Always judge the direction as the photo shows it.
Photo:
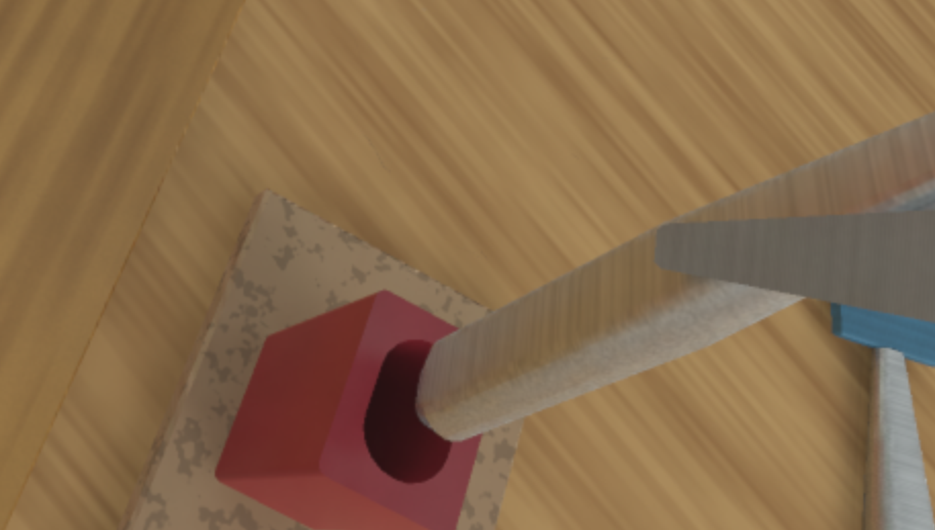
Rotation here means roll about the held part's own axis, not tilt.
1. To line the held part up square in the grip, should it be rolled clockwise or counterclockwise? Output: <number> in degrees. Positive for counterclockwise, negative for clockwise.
29
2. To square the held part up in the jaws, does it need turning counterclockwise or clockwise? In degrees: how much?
Counterclockwise, 29°
